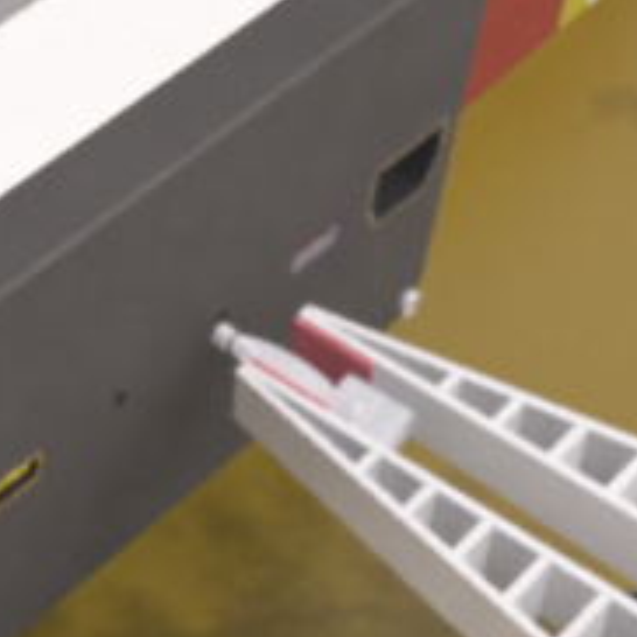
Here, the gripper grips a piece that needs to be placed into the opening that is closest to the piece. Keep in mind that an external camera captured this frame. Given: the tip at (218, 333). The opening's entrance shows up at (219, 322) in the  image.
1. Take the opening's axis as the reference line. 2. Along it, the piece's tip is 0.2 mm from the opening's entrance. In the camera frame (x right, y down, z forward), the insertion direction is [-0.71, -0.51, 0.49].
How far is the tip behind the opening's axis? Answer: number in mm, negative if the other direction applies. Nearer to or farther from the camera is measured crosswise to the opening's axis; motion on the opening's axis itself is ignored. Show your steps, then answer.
Tip at (218, 333), opening at (219, 322)
Gap along the axis ≈ 0.2 mm
Pushed straight in, it lands at (217, 332)
Its miss has a component of 4.0 px away from the viewer
Scale that way ≈ 2.34 px/mm
Offset = 4.0 / 2.34 = 1.7 mm
Answer: 1.7
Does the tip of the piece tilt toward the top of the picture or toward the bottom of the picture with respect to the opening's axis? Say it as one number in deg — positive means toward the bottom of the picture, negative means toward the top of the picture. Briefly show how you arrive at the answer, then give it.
Tip at (218, 333)
30 mm back along its center line: (366, 423)
If it were straight, that would be at (363, 427)
The difference has a component of 5.0 px toward the top of the picture
At about 6.22 px/mm, that's 5.0 / 6.22 = 0.8 mm
Its tail end leans asin(0.8 / 30) = 2° that way, so its tip points toward the bottom of the picture
Answer: 2
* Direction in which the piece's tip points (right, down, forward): [-0.72, -0.49, 0.49]
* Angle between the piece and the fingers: 1°
